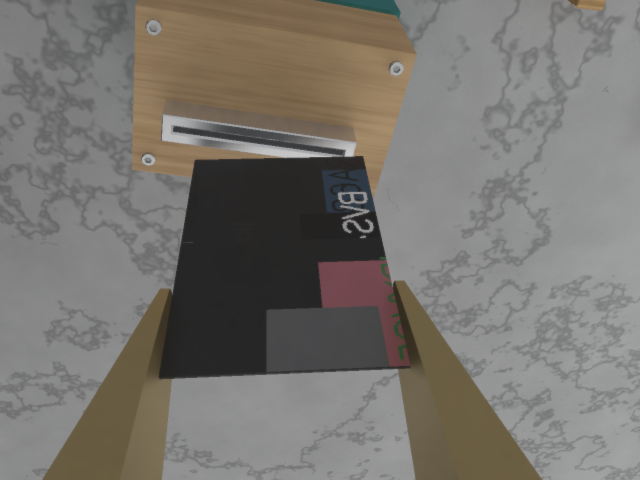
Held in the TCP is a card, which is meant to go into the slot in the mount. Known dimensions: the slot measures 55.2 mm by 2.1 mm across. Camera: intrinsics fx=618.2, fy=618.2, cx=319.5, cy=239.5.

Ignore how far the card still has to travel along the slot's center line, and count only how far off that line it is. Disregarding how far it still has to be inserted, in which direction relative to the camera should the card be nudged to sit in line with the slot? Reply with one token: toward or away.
toward

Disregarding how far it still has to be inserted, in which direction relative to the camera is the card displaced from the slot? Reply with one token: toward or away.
away

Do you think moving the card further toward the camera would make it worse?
No

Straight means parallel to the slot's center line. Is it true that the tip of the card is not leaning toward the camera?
No

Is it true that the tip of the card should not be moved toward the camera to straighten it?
Yes

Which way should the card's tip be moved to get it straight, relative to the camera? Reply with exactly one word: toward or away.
away

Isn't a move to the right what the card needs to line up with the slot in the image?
No

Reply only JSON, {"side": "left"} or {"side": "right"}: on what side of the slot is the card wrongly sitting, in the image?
{"side": "right"}

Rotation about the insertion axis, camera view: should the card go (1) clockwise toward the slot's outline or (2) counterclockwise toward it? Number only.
1

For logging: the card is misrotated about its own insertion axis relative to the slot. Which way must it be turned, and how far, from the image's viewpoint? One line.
clockwise 11 degrees

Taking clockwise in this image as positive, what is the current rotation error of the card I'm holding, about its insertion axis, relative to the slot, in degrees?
-11°
